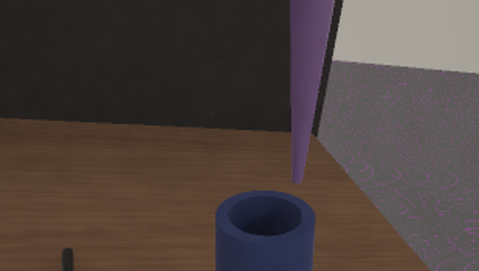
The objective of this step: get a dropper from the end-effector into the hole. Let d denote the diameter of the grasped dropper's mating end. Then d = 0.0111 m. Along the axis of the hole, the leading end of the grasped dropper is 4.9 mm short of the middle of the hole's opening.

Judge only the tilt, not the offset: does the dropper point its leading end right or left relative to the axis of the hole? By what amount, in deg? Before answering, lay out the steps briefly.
Leading end at (296, 181)
30 mm back along its center line: (308, 47)
If it were straight, that would be at (302, 47)
The difference has a component of 5.3 px right
At about 4.95 px/mm, that's 5.3 / 4.95 = 1.1 mm
Its back end leans asin(1.1 / 30) = 2° that way, so its leading end points left
Final answer: left, 2°
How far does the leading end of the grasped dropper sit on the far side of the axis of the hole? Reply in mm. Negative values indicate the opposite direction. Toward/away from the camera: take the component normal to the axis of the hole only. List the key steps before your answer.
Leading end at (296, 181), hole at (265, 214)
Gap along the axis ≈ 4.9 mm
Pushed straight in, it lands at (296, 201)
Its miss has a component of 14.6 px to the far side
Scale that way ≈ 2.42 px/mm
Offset = 14.6 / 2.42 = 6.0 mm
Final answer: 6.0
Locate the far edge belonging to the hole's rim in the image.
(267, 196)
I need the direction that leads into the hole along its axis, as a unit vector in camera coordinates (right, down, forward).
[-0.02, 0.96, 0.27]
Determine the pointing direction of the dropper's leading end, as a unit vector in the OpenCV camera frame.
[-0.06, 0.96, 0.27]
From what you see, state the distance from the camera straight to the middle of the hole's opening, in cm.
11.6 cm
